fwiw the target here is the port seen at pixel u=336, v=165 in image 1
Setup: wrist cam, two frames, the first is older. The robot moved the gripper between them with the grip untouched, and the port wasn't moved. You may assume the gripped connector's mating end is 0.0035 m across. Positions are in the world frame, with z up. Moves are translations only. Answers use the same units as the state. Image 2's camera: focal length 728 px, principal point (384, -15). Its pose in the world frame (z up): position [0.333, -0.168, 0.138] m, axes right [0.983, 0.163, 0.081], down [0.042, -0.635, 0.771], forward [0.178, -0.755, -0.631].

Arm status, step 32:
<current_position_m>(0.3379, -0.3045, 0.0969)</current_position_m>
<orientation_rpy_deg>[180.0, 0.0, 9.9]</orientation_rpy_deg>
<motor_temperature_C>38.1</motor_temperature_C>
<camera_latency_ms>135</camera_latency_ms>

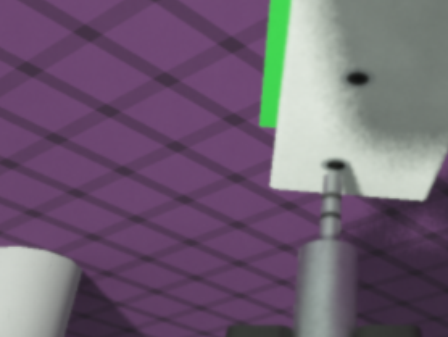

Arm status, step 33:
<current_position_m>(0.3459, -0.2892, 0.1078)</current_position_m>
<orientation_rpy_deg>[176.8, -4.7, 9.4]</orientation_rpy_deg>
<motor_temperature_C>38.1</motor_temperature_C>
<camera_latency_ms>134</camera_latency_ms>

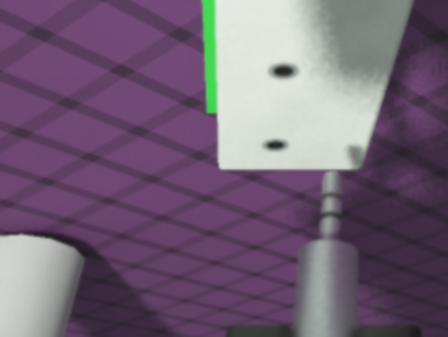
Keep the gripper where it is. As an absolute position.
(0.3459, -0.2892, 0.1078)

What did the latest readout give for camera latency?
134 ms
